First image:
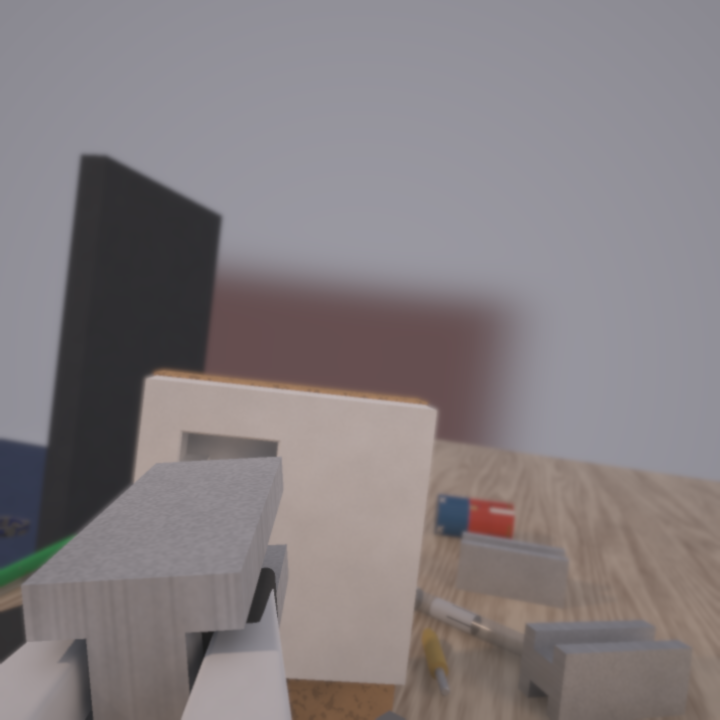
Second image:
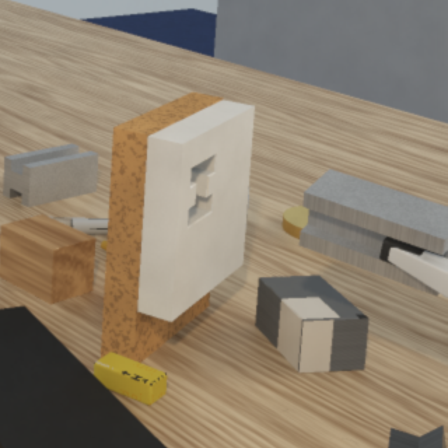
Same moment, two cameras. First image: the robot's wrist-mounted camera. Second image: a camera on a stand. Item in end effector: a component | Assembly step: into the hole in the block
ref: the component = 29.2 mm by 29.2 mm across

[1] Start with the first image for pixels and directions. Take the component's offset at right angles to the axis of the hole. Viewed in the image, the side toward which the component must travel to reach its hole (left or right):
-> Left
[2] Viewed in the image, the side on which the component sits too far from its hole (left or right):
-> Right
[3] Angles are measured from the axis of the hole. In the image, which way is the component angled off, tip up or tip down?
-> Tip up
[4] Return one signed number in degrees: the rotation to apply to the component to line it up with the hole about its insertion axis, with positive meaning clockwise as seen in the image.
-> 10
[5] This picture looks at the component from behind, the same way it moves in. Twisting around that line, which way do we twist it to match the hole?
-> Clockwise.
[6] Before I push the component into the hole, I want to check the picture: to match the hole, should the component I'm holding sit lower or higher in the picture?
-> lower
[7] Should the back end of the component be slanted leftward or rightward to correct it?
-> It should be slanted rightward.
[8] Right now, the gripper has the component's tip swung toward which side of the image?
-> Right
